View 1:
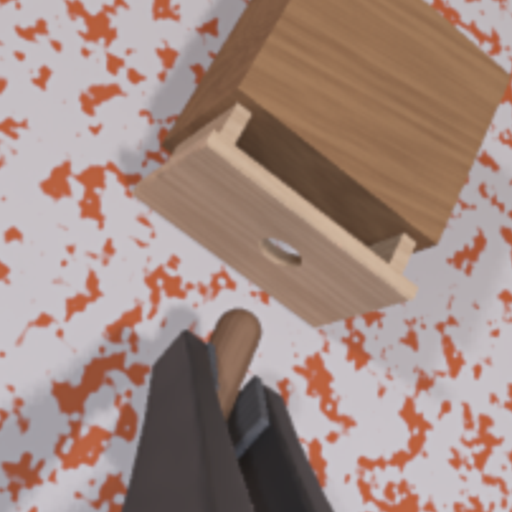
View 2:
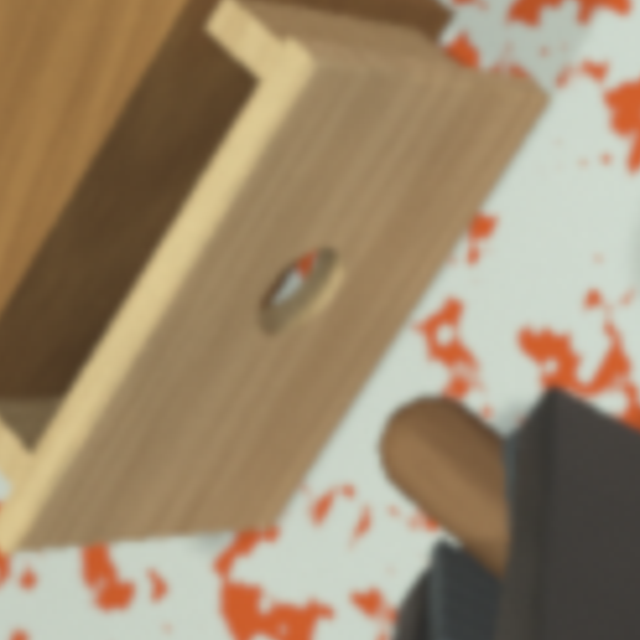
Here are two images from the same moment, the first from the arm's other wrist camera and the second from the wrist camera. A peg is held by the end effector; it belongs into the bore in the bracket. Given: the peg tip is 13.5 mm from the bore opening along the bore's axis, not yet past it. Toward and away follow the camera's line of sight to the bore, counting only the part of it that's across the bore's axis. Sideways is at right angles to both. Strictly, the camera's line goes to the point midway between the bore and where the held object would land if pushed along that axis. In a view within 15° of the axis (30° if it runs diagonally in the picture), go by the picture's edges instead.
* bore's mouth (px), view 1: (280, 253)
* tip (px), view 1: (246, 311)
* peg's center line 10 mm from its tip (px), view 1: (224, 364)
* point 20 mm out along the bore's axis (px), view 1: (230, 349)
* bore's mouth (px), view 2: (300, 292)
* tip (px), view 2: (396, 418)
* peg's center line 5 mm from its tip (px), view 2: (444, 458)
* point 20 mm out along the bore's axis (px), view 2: (477, 463)
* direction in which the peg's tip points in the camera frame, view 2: [-0.71, -0.52, 0.48]
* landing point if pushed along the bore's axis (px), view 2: (279, 303)
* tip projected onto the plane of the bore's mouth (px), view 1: (280, 247)
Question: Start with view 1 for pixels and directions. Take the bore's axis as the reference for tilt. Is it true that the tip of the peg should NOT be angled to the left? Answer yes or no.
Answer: yes
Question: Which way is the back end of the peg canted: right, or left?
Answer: It's canted right.
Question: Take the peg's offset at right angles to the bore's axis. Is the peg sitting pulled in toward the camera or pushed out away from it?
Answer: Pulled in toward the camera, 2.0 mm.
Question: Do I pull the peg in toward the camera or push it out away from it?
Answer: Push it out away from the camera, 2.0 mm.
